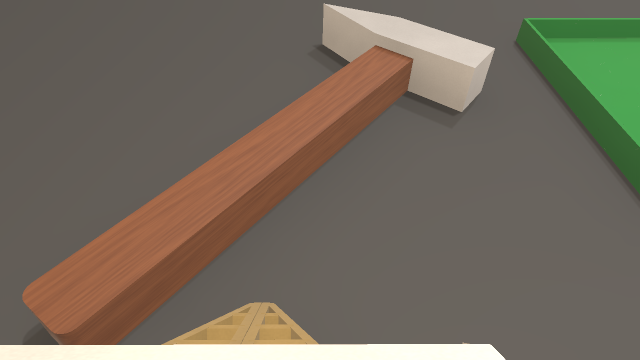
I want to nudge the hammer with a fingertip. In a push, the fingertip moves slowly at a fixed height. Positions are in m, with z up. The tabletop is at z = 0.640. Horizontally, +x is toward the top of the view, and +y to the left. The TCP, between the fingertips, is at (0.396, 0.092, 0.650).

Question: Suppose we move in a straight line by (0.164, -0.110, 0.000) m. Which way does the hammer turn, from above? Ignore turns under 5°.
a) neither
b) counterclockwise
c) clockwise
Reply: b
